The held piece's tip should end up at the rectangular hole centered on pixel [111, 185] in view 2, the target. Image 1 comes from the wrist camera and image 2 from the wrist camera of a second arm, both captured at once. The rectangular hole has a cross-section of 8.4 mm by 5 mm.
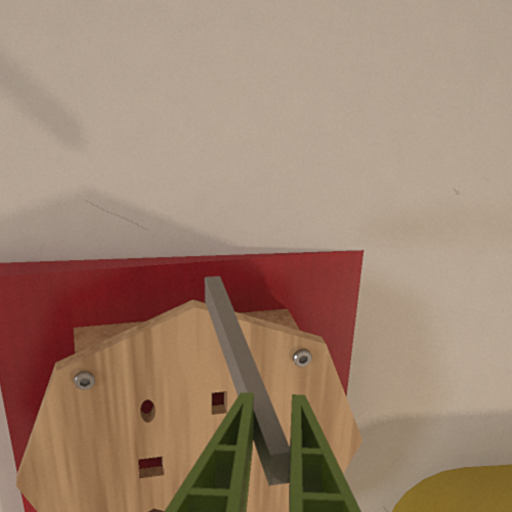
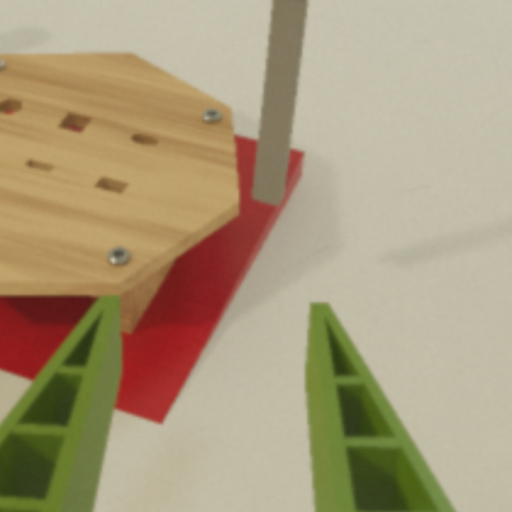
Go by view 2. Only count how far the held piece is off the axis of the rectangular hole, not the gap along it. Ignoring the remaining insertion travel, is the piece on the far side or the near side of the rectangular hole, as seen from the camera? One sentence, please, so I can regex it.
It is on the near side.
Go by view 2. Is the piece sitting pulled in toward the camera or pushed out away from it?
Pulled in toward the camera, 12.3 mm.
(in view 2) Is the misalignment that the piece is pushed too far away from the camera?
No
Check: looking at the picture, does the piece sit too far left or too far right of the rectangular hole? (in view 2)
Too far right
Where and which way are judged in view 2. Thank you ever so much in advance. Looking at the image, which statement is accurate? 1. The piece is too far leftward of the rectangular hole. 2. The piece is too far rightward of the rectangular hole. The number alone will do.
2
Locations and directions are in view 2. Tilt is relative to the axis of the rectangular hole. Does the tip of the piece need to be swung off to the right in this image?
Yes.
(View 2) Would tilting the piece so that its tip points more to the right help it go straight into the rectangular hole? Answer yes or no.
yes
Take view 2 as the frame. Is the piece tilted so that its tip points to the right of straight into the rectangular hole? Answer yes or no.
no
